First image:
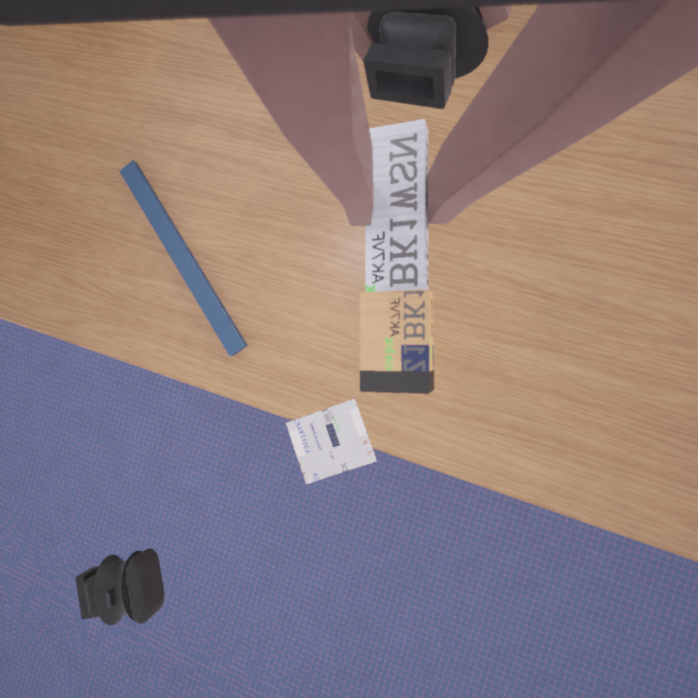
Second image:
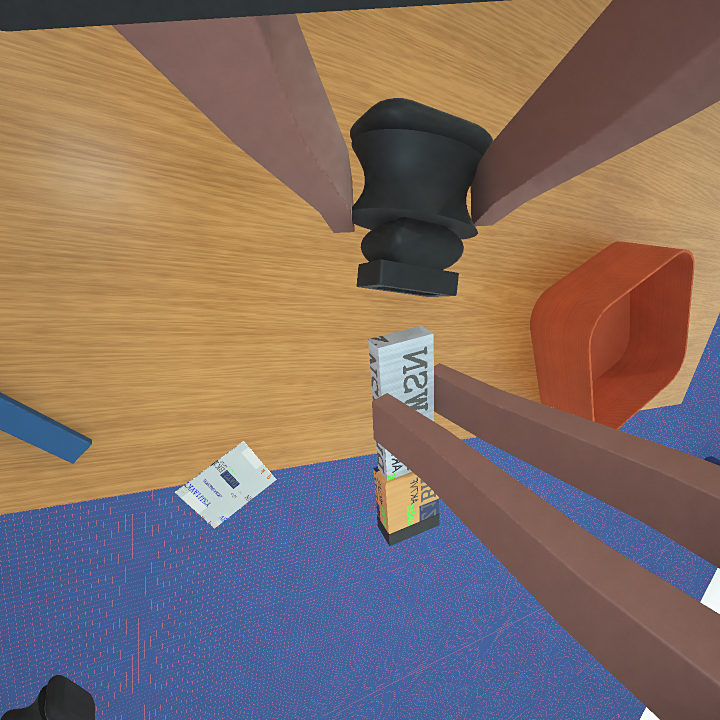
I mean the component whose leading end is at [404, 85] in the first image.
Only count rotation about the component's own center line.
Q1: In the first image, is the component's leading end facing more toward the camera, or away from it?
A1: Toward

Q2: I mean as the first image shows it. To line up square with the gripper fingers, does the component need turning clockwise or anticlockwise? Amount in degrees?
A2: Anticlockwise, 27°
